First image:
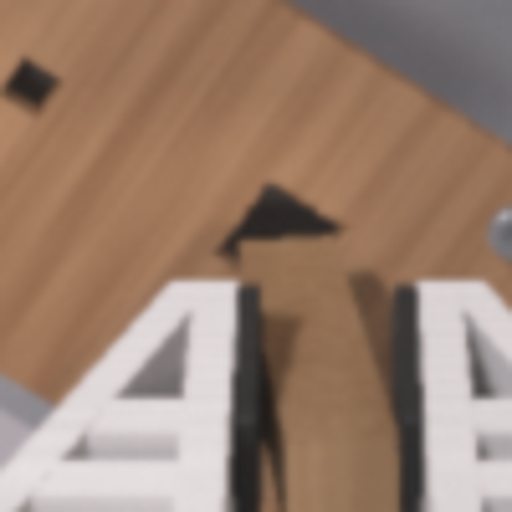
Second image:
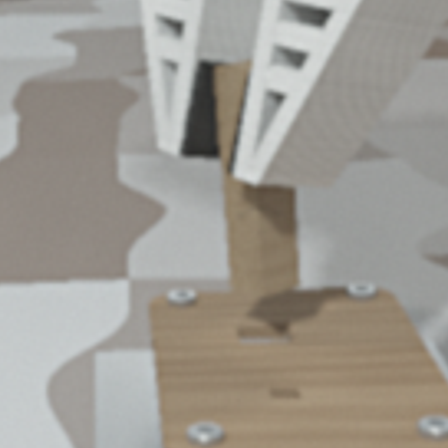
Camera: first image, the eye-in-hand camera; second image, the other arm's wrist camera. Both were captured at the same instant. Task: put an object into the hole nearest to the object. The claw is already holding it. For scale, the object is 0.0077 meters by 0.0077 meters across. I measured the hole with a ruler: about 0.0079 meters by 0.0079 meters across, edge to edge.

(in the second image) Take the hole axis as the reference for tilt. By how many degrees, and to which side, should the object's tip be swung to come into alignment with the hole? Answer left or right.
3 degrees, left
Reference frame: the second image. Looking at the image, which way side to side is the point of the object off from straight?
Right
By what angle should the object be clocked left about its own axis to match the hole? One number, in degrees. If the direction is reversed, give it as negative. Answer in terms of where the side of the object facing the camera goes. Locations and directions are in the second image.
36
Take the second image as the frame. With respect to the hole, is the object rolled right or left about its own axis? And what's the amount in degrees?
right, 36°
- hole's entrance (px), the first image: (281, 244)
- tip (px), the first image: (286, 283)
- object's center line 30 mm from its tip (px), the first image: (335, 463)
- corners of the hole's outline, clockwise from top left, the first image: (270, 184), (346, 232), (293, 303), (217, 256)
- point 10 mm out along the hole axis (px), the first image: (288, 296)
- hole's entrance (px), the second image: (265, 332)
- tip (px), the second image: (264, 286)
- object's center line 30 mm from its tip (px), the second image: (253, 92)
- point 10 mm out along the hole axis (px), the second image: (264, 270)
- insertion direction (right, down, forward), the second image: [0.06, 0.95, 0.30]
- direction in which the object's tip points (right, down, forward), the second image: [0.10, 0.96, 0.27]
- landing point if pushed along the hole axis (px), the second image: (265, 332)
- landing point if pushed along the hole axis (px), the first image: (281, 244)
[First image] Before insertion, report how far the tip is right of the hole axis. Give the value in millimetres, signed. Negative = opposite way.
0.0
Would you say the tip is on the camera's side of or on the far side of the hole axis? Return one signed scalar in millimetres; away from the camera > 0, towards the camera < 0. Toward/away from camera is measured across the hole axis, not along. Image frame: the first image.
0.0
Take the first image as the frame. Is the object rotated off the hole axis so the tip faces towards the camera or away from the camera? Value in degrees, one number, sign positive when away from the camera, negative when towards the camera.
1
